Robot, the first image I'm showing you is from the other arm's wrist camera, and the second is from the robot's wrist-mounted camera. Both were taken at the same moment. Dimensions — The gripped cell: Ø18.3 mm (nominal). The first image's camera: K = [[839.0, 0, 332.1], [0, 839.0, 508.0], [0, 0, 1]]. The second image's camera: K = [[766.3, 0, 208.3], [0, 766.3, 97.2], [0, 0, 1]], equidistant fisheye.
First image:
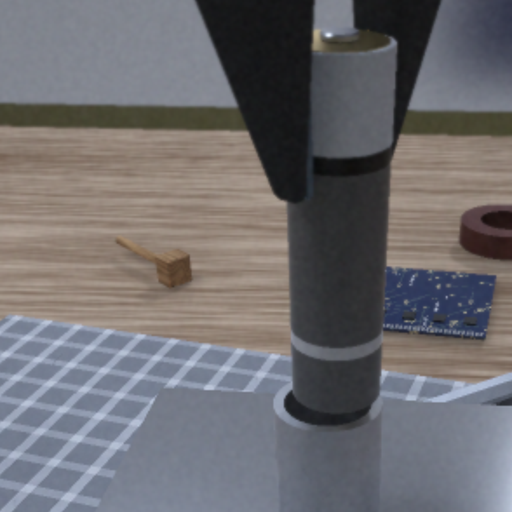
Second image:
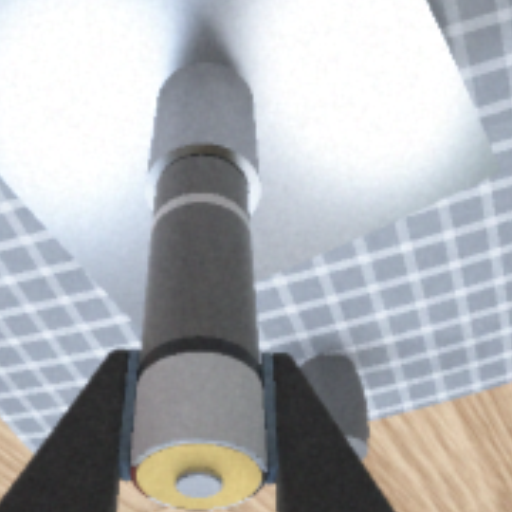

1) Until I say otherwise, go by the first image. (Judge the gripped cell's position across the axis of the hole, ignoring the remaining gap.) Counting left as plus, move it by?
1.8 mm
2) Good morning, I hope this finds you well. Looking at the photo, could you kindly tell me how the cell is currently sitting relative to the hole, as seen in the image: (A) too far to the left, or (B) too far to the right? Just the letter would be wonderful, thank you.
B
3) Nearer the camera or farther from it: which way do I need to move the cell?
Farther from it.
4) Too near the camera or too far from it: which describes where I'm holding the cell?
Too near the camera.
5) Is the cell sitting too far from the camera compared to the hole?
No
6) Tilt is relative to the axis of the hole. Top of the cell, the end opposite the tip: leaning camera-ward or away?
Camera-ward
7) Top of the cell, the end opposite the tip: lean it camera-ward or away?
Away
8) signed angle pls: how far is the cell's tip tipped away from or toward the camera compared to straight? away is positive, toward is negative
+2°
